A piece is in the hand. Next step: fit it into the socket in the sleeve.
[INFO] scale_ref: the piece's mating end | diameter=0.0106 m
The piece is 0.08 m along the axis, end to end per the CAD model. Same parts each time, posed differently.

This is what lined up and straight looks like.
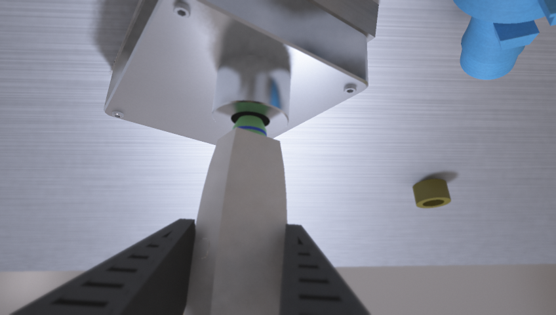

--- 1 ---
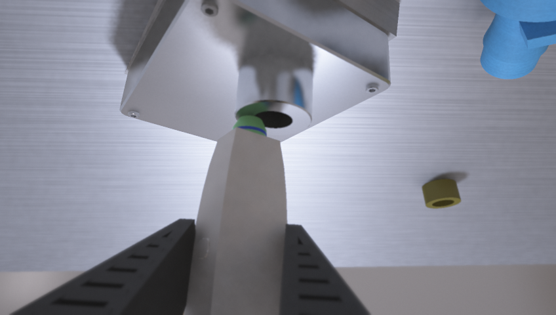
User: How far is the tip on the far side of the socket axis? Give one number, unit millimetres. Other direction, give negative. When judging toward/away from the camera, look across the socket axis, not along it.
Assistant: 1.5
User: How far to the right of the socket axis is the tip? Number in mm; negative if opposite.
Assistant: -6.9
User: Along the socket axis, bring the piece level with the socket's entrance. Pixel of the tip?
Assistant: (250, 120)

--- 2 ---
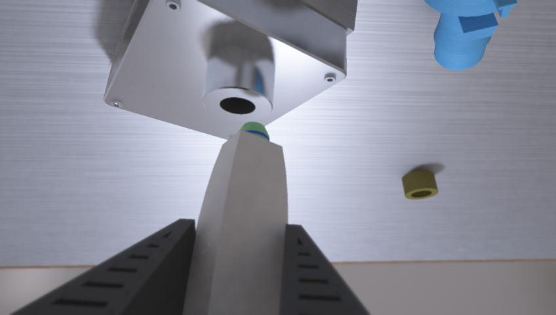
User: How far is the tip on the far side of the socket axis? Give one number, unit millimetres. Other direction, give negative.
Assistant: -3.3
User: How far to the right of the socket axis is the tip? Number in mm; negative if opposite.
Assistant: 6.1
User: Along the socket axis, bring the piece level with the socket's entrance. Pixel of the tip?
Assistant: (256, 103)

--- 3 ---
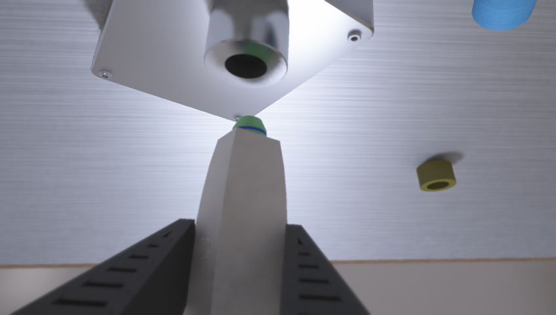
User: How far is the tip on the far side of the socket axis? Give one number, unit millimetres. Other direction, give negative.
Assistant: 13.1
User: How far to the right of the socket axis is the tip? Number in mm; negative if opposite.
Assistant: 2.8
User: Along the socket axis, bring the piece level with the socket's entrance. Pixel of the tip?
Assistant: (253, 91)

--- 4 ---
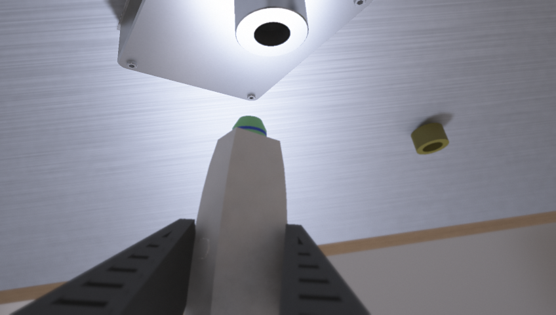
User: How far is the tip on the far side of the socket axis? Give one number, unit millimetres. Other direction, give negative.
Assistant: 5.0
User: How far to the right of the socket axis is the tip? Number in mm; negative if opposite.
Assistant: -8.6
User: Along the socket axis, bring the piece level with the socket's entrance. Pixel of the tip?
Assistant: (246, 46)

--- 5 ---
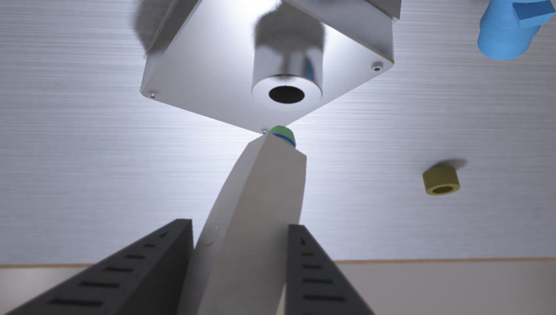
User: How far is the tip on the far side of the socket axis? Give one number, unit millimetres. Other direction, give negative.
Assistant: 0.0
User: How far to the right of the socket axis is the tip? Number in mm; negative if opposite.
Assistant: -0.6
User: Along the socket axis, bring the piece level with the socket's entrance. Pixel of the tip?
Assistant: (284, 95)

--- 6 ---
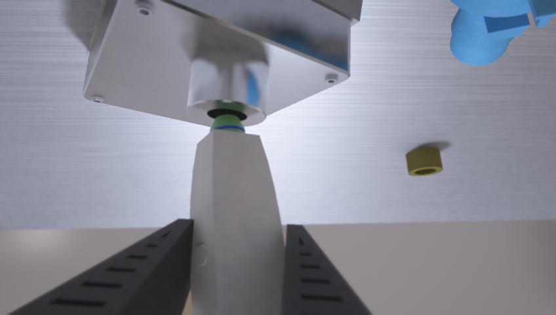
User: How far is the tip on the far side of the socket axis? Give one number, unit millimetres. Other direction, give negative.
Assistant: 1.5
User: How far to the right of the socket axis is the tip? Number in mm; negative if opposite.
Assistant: -0.1
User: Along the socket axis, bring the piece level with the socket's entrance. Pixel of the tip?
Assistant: (226, 117)

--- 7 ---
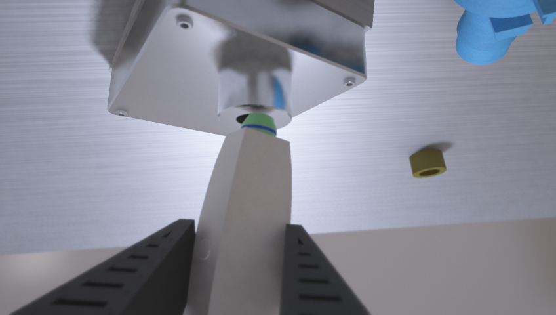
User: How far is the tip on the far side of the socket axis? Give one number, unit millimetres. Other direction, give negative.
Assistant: -7.6
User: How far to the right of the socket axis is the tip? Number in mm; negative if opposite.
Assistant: 1.8
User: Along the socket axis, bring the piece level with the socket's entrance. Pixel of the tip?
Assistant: (261, 111)
